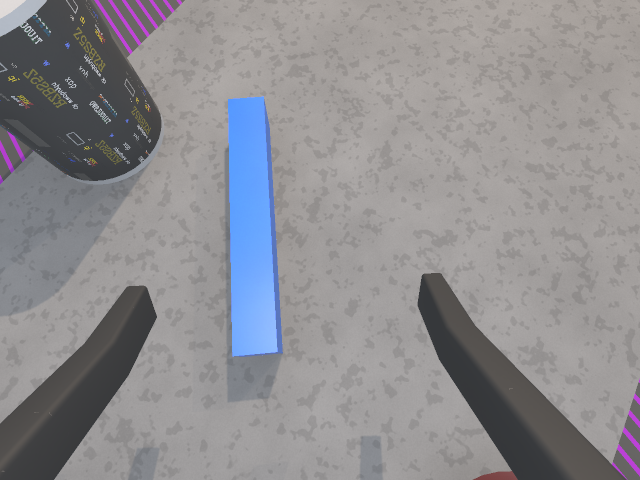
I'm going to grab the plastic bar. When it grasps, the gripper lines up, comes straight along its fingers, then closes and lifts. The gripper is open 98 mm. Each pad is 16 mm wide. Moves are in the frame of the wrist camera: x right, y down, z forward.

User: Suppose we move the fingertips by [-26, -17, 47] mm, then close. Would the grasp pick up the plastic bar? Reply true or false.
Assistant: false

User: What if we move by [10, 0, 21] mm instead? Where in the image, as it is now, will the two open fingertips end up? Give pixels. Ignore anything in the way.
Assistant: [199, 294] and [430, 284]

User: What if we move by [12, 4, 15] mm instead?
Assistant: [198, 307] and [438, 296]

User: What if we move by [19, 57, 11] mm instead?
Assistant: [213, 441] and [459, 428]

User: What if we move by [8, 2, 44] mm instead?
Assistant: [210, 291] and [410, 282]
